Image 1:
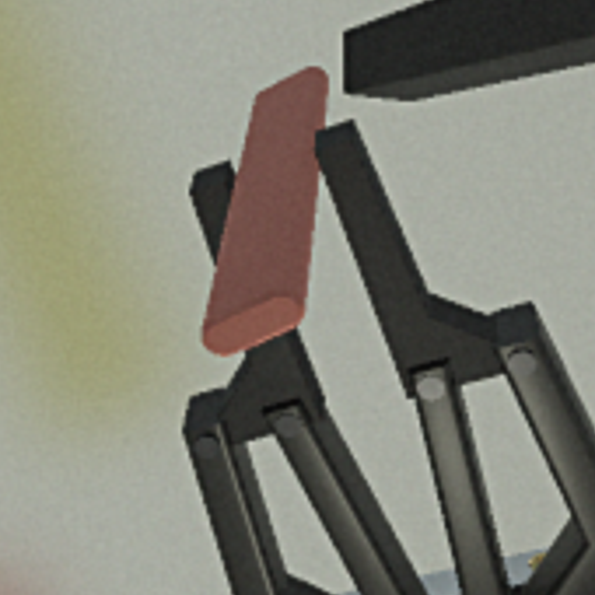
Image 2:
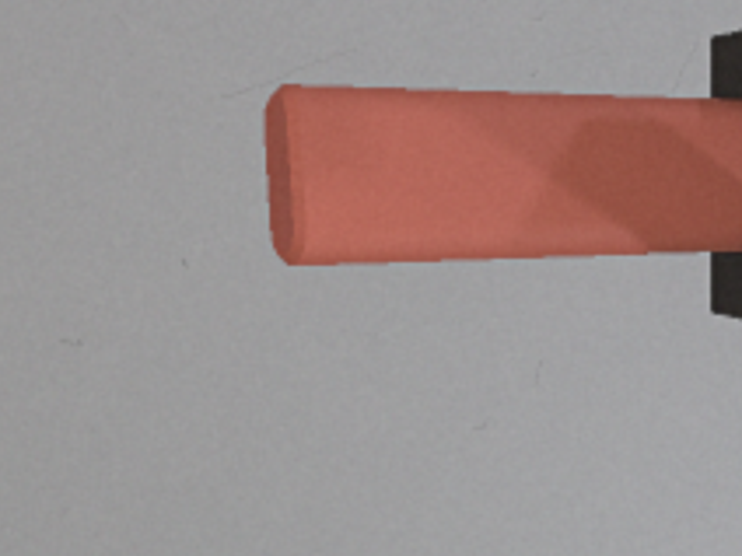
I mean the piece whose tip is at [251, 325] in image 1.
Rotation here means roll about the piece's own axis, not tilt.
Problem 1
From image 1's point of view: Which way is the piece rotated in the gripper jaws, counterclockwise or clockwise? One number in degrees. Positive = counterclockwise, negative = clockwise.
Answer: 9
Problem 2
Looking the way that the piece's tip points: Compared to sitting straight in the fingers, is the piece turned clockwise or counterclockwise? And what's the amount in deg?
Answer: Clockwise, 9 deg
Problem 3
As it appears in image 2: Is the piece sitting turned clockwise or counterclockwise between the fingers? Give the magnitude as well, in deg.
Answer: Counterclockwise, 9 deg
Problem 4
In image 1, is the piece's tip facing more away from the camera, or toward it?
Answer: Toward
